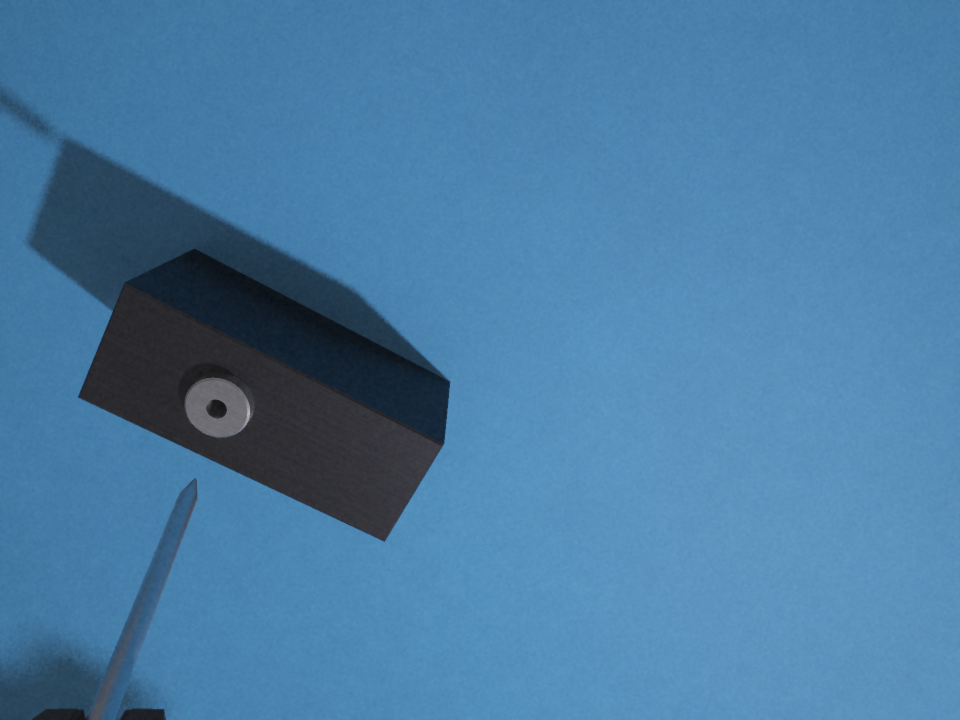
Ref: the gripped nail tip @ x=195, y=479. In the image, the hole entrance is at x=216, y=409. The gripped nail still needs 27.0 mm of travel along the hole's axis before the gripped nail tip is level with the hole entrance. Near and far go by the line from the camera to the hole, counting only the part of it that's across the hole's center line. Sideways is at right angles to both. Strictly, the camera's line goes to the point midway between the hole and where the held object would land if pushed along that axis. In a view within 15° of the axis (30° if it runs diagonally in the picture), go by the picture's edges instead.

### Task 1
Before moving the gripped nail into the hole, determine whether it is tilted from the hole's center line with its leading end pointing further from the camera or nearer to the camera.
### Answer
Nearer
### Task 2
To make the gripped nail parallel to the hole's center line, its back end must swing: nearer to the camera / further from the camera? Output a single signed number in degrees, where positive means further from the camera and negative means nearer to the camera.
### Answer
-5.5
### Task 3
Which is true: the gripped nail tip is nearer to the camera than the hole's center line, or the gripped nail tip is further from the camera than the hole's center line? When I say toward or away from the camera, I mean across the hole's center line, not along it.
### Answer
Nearer
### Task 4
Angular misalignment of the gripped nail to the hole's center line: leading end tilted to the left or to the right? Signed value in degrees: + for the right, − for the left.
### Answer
-11.1
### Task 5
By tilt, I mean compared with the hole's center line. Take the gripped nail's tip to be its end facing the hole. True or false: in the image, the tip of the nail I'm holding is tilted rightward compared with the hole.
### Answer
False
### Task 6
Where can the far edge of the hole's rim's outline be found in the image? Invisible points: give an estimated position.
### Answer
x=210, y=416
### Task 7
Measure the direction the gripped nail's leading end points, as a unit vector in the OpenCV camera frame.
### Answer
[-0.08, -0.51, 0.86]
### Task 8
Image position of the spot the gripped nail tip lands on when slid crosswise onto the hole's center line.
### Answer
x=154, y=480
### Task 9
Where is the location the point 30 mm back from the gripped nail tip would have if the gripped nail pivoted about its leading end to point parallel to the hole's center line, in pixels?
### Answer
x=93, y=612
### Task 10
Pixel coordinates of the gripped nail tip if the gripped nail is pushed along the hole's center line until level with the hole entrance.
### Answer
x=249, y=408
